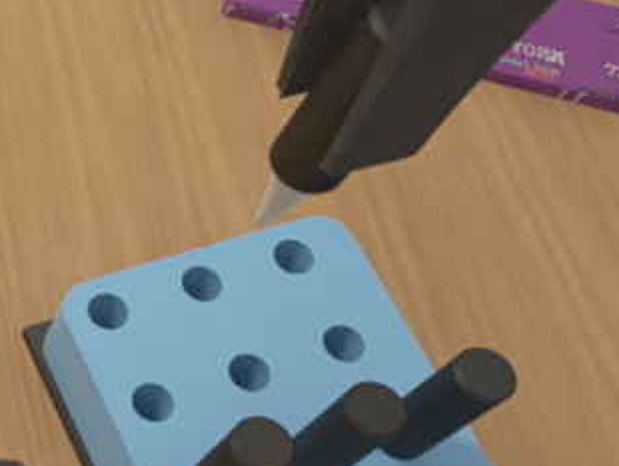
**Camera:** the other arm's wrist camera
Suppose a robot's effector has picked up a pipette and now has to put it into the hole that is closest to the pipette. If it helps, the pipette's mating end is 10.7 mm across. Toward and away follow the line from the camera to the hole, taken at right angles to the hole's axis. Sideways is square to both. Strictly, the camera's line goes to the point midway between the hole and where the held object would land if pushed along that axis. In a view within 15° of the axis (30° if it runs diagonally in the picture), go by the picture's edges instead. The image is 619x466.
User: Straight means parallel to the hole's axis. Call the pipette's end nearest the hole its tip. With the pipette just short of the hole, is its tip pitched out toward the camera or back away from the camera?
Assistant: Back away from the camera

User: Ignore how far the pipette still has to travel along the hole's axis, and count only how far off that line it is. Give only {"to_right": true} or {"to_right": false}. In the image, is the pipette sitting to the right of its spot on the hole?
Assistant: {"to_right": false}

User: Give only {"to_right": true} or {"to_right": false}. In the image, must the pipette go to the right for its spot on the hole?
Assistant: {"to_right": true}

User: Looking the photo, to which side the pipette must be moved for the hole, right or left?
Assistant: Right

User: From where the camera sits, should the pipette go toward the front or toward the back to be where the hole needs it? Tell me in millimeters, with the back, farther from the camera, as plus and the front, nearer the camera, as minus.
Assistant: -3.1 mm

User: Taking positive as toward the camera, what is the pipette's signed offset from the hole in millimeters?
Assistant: -3.1 mm

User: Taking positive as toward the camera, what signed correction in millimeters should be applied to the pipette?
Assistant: +3.1 mm
